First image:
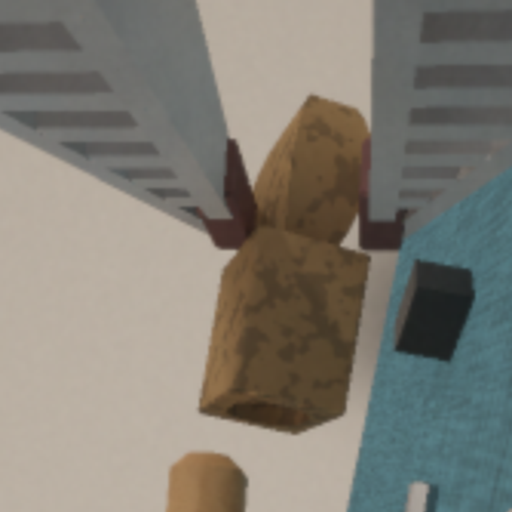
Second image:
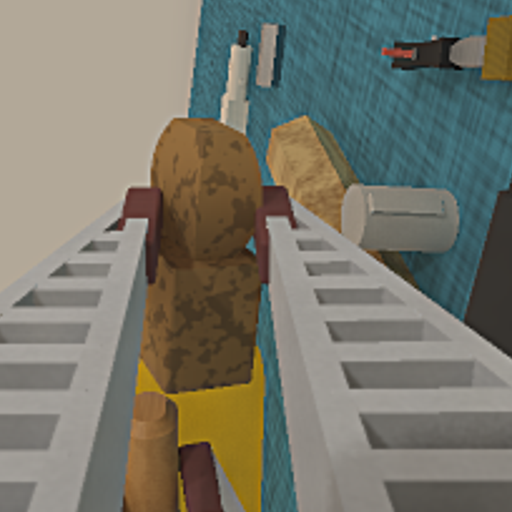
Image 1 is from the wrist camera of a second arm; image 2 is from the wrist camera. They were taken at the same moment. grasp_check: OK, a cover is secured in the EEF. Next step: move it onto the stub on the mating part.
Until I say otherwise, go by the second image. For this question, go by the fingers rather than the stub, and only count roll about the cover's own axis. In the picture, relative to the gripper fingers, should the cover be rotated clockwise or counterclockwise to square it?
It should be rotated clockwise.
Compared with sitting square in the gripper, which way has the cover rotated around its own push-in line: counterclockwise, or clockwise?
It has rotated counterclockwise, by 23.0 degrees.
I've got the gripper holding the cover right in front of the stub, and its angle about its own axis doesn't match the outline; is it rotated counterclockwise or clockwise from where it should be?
It's rotated 23.0° counterclockwise from where it should be.
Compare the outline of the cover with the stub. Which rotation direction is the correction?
Clockwise
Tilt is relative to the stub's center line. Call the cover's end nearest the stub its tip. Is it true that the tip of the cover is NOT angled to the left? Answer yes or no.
no
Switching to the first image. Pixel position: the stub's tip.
(210, 459)
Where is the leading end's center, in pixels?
(267, 414)
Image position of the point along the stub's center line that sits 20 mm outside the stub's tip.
(222, 314)
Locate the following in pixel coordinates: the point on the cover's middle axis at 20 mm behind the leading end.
(291, 273)
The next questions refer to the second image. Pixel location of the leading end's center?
(187, 361)
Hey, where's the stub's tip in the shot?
(148, 405)
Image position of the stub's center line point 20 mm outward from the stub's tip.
(145, 297)
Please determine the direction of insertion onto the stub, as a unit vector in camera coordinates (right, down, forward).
[0.01, 0.97, 0.24]
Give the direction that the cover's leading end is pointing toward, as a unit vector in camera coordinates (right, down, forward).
[-0.08, 0.96, 0.26]
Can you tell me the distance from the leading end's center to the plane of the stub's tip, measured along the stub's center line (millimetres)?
7 mm
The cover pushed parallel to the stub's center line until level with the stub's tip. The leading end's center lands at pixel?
(188, 397)
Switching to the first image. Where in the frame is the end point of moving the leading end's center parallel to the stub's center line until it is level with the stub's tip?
(263, 465)
